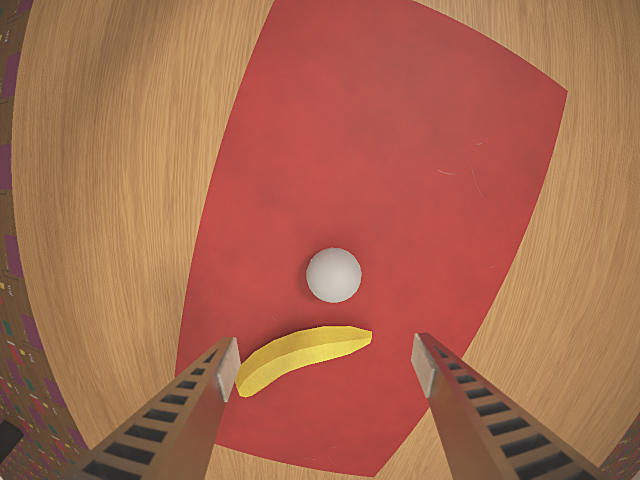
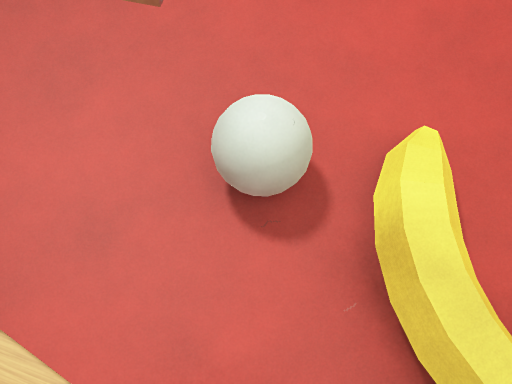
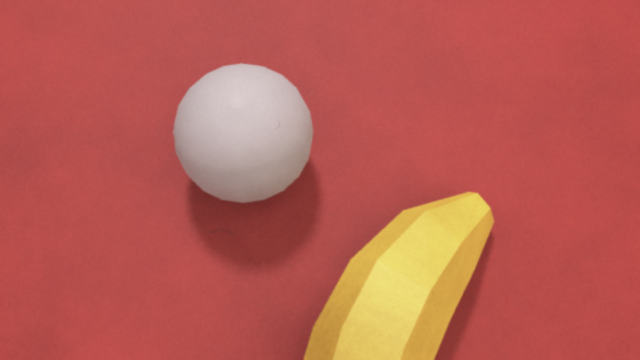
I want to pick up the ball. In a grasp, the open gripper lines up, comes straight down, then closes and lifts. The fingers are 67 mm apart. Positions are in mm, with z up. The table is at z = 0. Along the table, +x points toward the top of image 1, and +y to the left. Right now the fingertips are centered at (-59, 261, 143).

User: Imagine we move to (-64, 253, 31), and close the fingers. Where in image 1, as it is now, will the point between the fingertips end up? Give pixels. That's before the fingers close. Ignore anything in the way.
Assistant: (335, 263)

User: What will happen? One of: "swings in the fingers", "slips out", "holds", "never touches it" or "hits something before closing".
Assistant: slips out

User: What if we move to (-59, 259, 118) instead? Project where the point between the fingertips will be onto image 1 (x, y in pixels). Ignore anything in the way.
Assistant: (330, 318)

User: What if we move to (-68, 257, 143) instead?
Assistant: (336, 369)

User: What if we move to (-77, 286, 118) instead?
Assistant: (272, 350)

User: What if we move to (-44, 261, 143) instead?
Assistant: (326, 317)
